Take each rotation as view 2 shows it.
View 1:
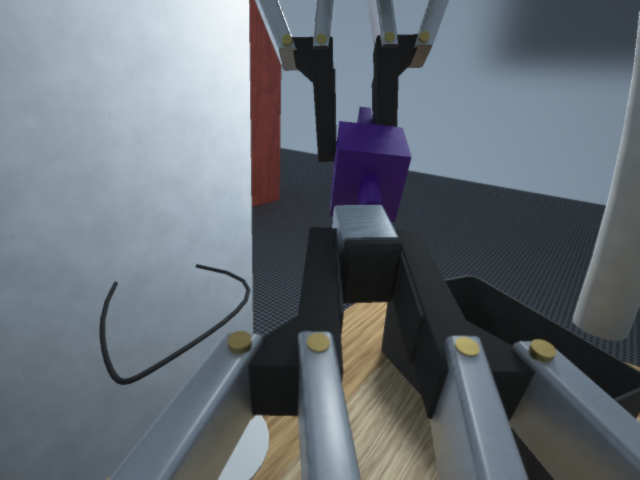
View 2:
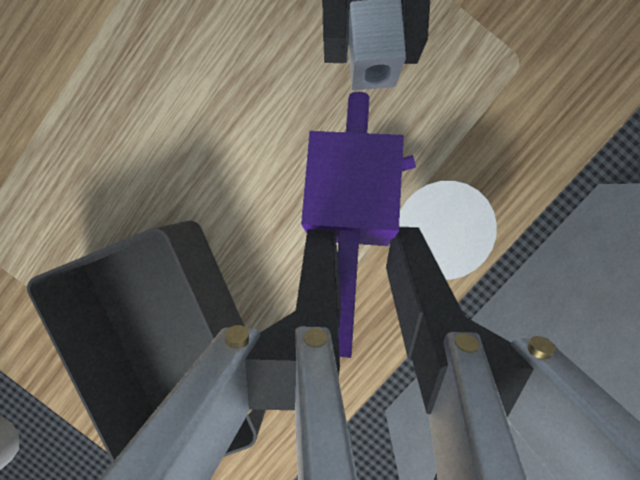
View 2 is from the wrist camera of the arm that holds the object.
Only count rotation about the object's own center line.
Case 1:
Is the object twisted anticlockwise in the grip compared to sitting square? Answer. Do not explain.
Yes
